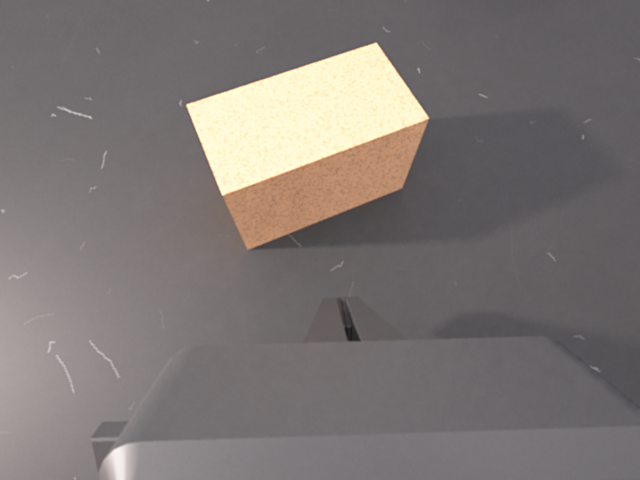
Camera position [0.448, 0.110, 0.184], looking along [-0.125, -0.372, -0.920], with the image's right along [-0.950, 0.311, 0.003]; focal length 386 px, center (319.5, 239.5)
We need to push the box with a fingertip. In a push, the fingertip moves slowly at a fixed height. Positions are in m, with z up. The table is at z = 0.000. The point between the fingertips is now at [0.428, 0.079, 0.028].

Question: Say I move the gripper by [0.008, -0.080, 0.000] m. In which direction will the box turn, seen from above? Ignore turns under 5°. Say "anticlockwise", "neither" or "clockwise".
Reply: clockwise
